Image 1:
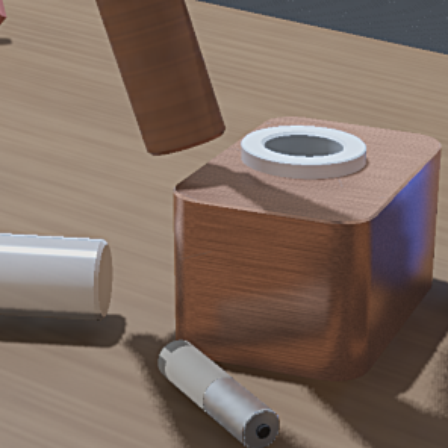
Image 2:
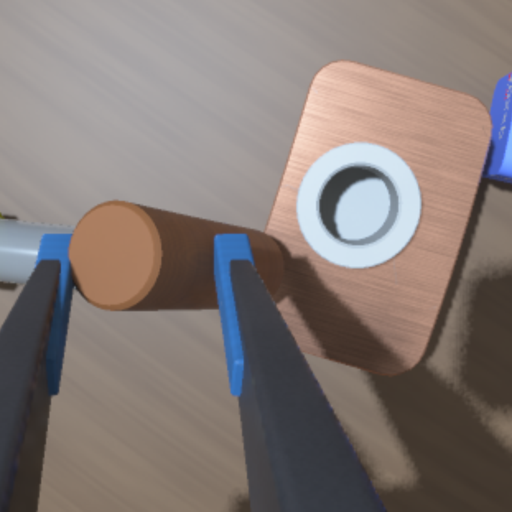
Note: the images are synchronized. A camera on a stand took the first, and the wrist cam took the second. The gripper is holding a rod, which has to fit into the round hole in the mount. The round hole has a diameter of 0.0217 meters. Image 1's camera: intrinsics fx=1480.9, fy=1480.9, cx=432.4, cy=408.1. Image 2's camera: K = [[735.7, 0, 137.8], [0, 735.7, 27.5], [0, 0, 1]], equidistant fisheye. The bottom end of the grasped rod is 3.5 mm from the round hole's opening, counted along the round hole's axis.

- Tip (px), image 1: x=188, y=144
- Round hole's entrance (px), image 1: x=304, y=143
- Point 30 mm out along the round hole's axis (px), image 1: x=306, y=33
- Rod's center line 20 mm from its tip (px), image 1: x=163, y=68
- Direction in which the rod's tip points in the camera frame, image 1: [0.27, 0.91, 0.33]
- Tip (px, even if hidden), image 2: x=247, y=268
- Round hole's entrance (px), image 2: x=359, y=205
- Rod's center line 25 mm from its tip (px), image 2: x=205, y=265
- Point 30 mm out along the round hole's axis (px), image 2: x=368, y=208
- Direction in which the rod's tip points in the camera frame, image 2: [0.52, 0.32, 0.79]
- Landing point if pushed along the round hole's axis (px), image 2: x=248, y=267
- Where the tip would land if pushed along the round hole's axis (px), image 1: x=188, y=156

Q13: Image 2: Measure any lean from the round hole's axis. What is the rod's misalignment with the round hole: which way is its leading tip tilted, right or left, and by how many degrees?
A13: Right, 19 degrees

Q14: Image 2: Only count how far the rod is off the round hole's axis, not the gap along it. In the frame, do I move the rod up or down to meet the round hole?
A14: up

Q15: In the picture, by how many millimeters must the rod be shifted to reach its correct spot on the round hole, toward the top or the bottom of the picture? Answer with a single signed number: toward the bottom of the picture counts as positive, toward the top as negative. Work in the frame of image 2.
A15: -16 mm

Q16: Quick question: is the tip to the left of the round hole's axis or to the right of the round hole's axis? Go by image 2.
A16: Left

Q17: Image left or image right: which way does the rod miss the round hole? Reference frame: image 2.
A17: Image left

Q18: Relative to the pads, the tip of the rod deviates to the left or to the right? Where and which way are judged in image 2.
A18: Right

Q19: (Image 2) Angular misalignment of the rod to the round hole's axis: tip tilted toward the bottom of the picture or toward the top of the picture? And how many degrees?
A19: 8° down

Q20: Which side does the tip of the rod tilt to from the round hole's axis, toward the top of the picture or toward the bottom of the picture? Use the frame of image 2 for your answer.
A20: Down
